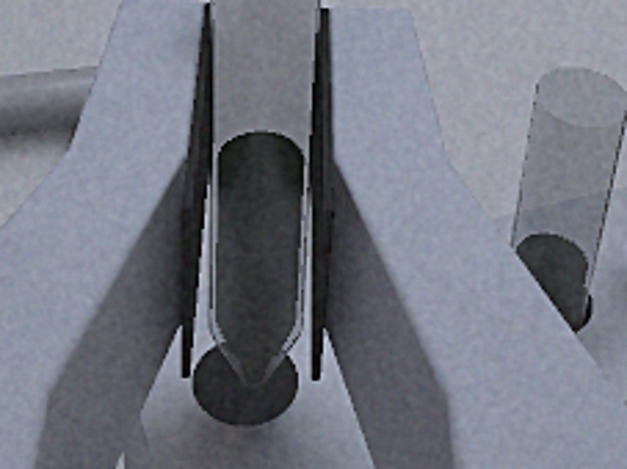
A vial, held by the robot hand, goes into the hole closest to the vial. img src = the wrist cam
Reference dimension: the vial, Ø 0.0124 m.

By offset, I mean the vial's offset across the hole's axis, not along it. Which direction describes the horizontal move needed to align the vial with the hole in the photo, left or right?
Left
